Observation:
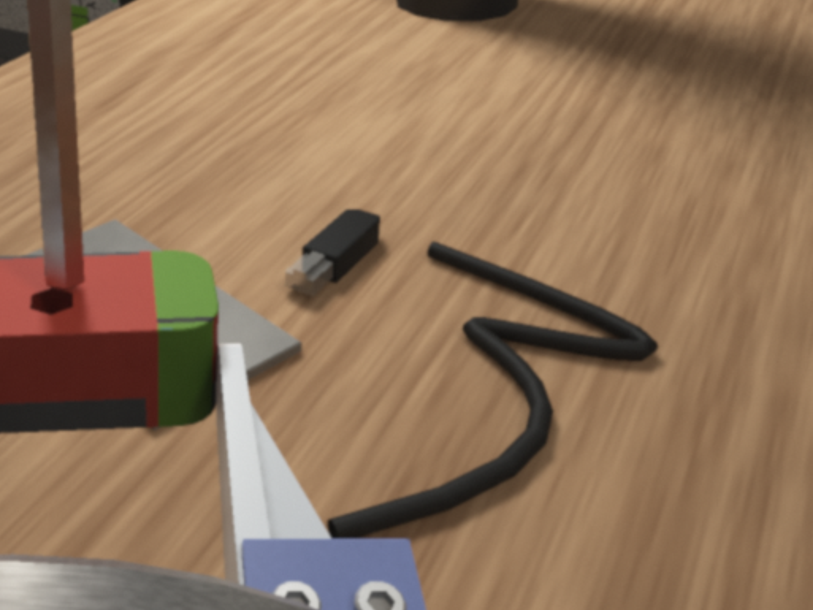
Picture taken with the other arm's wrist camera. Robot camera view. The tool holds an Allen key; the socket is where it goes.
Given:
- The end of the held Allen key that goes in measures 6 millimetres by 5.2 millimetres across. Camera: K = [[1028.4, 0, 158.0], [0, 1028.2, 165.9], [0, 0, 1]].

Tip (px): (64, 280)
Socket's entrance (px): (51, 300)
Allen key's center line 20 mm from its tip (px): (56, 142)
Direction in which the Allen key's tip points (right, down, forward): [0.02, 0.93, 0.37]
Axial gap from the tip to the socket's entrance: 1.4 mm
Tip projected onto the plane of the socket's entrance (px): (65, 289)
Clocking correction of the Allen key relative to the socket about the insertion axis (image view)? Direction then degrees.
CW 6.4 deg
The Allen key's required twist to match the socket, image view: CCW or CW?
CW
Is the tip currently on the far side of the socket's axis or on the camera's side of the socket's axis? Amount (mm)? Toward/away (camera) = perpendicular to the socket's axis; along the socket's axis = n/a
2.6 mm to the far side
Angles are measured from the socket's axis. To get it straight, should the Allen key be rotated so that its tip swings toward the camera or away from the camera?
Away from the camera
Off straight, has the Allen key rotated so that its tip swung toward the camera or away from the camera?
Toward the camera
